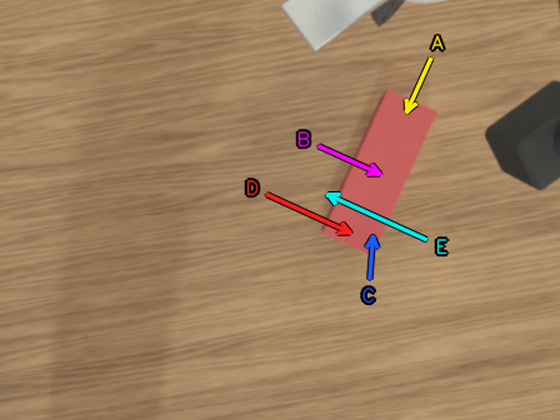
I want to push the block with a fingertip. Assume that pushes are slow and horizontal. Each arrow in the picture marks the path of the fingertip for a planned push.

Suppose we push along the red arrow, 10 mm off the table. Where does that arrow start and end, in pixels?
From (267, 194) to (349, 232)

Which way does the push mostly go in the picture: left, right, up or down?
right

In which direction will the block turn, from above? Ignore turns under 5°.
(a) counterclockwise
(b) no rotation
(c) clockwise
a
